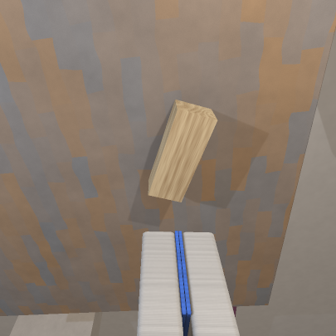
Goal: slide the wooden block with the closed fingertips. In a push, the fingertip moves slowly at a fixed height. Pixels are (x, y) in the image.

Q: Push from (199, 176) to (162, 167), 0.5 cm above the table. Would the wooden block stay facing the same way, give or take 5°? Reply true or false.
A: false

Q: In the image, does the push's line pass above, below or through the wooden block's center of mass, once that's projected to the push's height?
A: Below it

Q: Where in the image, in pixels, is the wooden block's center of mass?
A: (178, 153)

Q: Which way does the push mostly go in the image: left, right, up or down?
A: left
